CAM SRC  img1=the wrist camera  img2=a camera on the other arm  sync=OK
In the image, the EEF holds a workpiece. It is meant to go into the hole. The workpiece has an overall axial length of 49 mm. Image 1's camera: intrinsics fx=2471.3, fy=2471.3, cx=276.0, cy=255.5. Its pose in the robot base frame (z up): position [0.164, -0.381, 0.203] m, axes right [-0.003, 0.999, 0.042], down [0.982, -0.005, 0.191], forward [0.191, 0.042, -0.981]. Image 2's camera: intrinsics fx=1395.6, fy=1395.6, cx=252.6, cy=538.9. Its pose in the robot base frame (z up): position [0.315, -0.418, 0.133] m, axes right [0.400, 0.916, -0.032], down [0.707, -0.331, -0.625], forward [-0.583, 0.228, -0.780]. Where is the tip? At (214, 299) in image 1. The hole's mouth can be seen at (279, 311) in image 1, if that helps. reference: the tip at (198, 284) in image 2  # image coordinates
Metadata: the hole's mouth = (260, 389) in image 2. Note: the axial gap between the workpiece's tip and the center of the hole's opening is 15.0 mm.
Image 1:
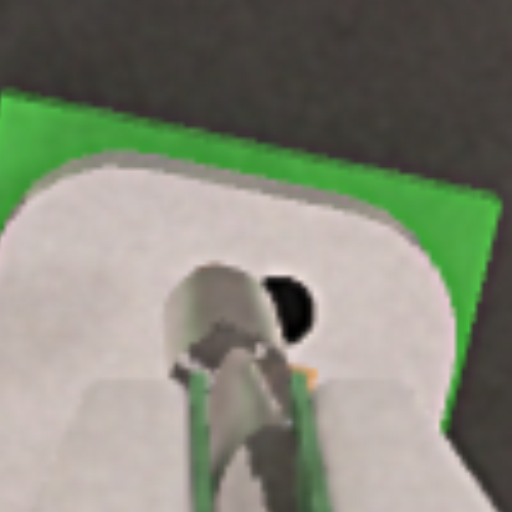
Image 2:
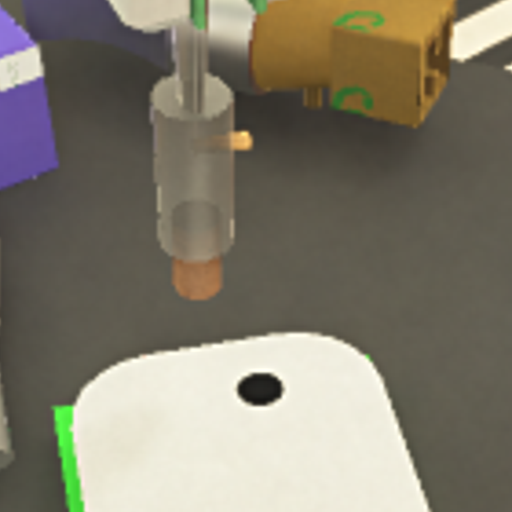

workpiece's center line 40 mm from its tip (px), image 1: (245, 467)
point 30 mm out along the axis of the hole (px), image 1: (298, 407)
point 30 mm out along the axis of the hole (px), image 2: (252, 182)
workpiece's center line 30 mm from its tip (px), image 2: (189, 46)
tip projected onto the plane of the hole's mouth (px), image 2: (206, 379)
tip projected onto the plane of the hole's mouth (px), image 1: (211, 259)
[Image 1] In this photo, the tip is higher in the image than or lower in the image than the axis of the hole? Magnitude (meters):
higher, 0.0042 m
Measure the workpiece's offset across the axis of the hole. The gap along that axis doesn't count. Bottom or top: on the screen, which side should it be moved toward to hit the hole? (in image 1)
bottom
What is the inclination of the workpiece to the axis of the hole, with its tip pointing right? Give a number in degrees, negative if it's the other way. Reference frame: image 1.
-2
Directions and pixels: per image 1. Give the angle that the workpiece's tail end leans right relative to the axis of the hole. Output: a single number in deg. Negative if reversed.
2
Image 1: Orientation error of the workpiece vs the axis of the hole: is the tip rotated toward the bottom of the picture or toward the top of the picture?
up
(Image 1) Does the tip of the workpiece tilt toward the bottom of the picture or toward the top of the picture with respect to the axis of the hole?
up
